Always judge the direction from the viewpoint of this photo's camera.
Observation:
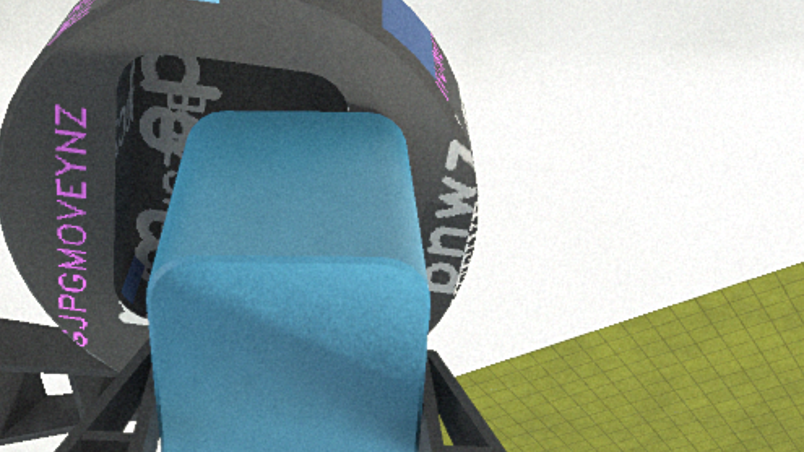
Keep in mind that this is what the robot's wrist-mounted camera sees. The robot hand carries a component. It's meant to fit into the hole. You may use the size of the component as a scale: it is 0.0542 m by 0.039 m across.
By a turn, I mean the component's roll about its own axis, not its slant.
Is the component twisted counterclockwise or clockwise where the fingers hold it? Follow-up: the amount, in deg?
Counterclockwise, 2 degrees

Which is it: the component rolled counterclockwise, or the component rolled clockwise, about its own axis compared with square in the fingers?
Counterclockwise
